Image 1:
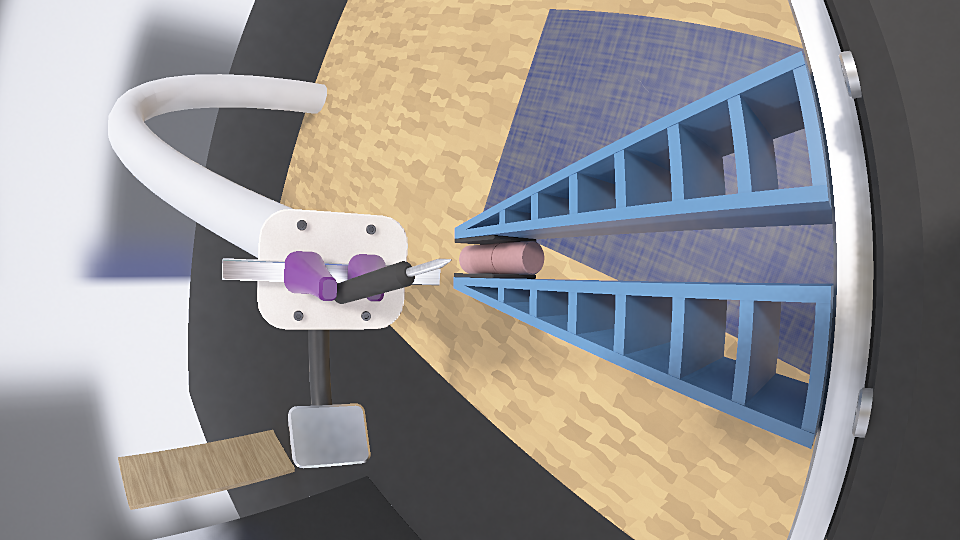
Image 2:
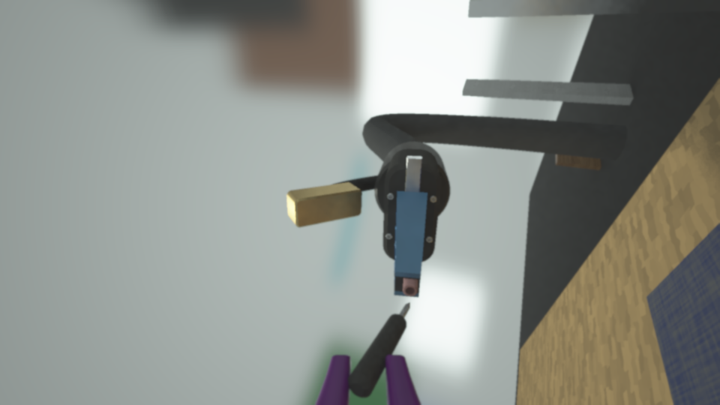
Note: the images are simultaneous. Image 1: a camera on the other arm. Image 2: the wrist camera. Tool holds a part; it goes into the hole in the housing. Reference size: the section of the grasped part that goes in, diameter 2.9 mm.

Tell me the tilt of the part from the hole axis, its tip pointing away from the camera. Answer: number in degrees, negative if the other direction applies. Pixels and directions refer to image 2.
13.1
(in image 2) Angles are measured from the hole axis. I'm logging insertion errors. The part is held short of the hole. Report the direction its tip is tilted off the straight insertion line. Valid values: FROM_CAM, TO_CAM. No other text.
FROM_CAM
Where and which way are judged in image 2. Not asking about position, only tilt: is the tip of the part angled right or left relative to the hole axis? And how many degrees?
13.9 deg right
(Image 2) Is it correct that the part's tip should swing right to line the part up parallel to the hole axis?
No
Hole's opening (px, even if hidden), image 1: (469, 259)
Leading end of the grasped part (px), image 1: (451, 259)
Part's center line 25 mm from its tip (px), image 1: (395, 276)
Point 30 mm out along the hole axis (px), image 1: (416, 261)
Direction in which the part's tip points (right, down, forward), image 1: [0.78, -0.21, -0.59]
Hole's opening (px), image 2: (410, 291)
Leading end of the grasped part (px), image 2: (409, 302)
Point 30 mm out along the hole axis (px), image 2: (408, 335)
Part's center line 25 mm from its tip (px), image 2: (393, 328)
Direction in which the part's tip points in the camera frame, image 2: [0.38, -0.14, 0.91]
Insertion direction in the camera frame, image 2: [0.15, -0.37, 0.92]
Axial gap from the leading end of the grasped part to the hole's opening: 8.9 mm
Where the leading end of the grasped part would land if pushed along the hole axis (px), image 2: (410, 291)
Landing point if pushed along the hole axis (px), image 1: (469, 259)
